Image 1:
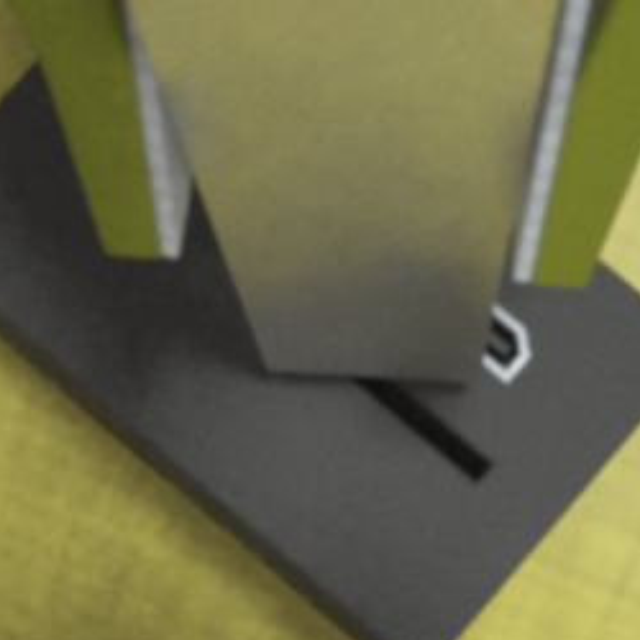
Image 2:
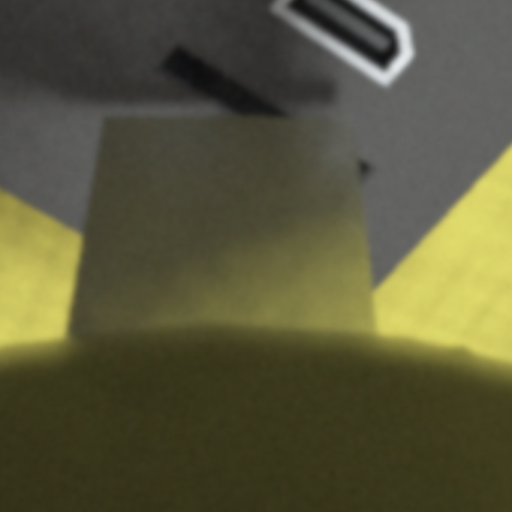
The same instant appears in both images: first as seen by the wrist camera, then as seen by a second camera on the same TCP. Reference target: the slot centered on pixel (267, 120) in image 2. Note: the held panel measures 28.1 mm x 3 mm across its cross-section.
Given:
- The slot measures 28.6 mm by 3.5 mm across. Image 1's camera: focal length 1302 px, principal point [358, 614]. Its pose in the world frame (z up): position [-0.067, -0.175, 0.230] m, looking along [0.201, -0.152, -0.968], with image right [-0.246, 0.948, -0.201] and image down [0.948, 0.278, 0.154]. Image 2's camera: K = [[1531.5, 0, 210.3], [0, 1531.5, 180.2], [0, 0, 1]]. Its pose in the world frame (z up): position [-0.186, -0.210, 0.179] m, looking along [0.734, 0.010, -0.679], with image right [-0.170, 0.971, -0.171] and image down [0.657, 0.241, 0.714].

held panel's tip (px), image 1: [373, 365]
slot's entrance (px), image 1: [405, 406]
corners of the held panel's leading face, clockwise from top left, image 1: [269, 348], [480, 360], [478, 383], [267, 370]
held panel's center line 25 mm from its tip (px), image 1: [368, 303]
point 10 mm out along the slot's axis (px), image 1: [408, 388]
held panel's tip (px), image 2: [228, 127]
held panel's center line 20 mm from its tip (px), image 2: [225, 224]
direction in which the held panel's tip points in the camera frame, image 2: [0.03, -0.52, 0.85]
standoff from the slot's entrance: 7.5 mm
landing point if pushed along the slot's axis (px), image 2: [227, 95]
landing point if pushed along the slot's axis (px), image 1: [372, 380]
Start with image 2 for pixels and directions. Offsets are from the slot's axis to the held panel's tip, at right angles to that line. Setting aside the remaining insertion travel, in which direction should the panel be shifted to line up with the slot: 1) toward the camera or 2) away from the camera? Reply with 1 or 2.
2
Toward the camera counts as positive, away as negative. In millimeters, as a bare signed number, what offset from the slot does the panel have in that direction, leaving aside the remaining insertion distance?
3.6
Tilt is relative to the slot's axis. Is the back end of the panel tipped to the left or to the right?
left
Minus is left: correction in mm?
4.6 mm
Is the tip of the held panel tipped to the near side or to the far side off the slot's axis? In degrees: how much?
0.4° to the far side
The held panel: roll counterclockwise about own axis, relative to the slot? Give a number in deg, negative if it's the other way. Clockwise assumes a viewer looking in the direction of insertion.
36.5
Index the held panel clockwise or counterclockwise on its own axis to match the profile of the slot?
clockwise
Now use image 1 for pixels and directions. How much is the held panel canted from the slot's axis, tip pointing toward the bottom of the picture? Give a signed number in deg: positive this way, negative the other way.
0.4
